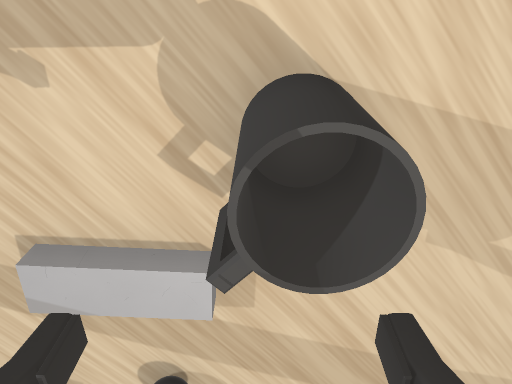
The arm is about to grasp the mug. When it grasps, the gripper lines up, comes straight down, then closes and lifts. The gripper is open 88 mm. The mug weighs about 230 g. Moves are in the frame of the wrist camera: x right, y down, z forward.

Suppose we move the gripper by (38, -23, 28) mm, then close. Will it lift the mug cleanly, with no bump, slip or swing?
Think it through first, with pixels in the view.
Open fingertips: (218, 238) and (452, 237)
Their height above the table: 104 mm
Way in: clear.
Between the pads: nothing. They close 4 mm short of it.
Answer: No

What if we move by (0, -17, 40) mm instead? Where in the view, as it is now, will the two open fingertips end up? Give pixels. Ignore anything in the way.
(129, 250) and (345, 249)

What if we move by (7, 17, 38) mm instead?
(146, 336) and (364, 336)

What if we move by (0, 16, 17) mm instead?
(107, 356) and (360, 357)

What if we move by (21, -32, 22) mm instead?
(170, 217) and (415, 216)
